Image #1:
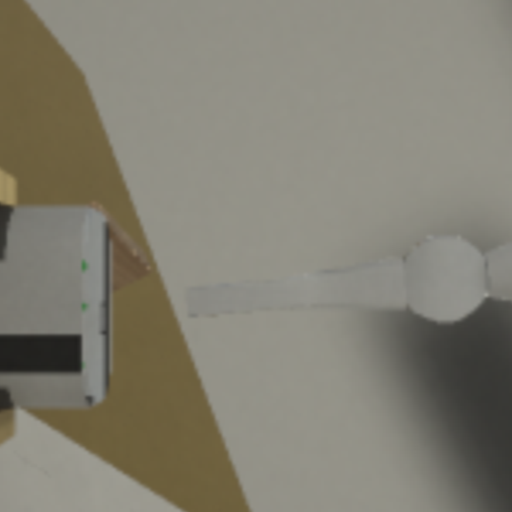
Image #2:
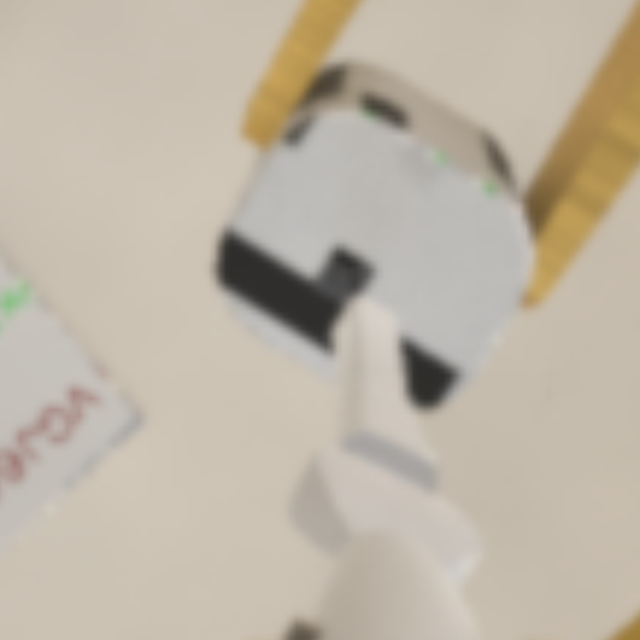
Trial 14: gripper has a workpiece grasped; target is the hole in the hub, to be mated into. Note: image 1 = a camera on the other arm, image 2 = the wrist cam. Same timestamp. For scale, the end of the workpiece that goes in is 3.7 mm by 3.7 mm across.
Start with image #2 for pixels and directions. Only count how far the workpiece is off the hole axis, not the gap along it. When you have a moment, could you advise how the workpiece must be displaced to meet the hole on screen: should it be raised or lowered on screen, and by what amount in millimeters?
Raised, 1.1 mm
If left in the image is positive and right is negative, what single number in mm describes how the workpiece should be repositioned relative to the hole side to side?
+1.8 mm
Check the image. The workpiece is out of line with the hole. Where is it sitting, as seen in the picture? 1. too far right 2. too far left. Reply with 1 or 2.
1
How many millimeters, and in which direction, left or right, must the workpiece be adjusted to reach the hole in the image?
1.8 mm, left
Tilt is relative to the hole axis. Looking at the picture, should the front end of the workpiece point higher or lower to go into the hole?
lower
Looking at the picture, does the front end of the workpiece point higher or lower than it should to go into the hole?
higher
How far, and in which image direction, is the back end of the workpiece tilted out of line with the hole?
3.2° to the right
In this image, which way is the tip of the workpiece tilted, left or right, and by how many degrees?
Left, 3.2 degrees
